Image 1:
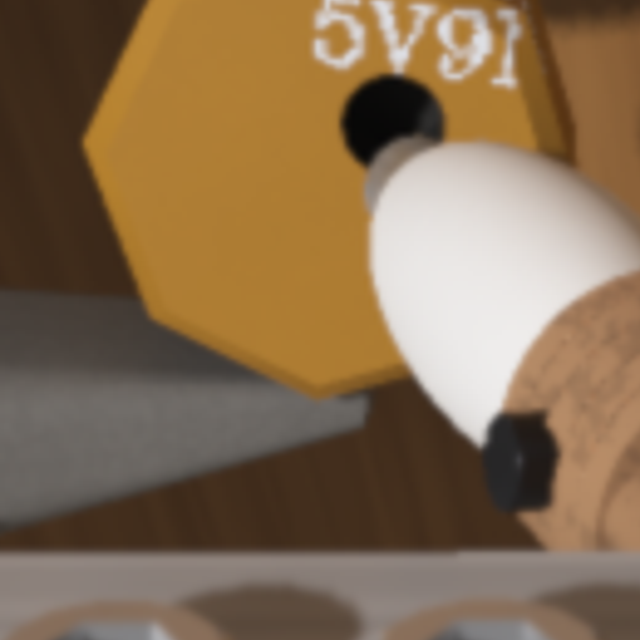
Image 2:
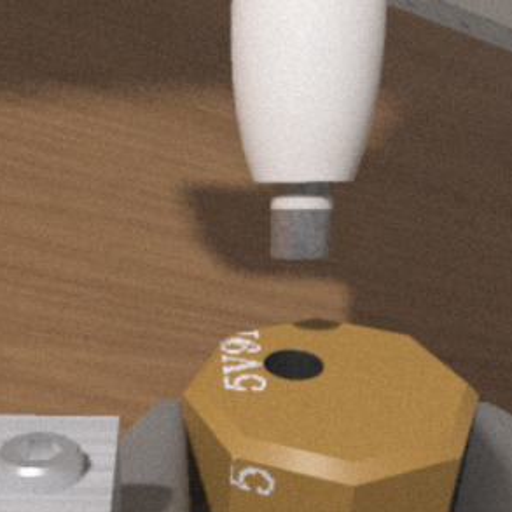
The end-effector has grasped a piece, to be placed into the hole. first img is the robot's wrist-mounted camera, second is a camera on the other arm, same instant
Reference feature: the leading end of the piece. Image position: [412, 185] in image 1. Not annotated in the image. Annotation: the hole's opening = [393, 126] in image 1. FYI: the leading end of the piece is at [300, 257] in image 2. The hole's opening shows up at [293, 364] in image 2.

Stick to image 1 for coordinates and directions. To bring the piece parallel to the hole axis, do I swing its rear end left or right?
left

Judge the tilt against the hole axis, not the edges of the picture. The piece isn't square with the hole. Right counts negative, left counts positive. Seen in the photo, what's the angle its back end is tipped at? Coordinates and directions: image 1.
-21°
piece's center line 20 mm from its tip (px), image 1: [542, 316]
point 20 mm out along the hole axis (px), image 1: [378, 240]
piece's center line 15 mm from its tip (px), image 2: [305, 87]
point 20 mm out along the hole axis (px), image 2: [313, 169]
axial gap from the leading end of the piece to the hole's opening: 0.0110 m
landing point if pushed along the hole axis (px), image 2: [290, 356]
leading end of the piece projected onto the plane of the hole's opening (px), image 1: [418, 125]

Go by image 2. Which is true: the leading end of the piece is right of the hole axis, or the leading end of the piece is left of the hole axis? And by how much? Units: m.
0.0004 m left
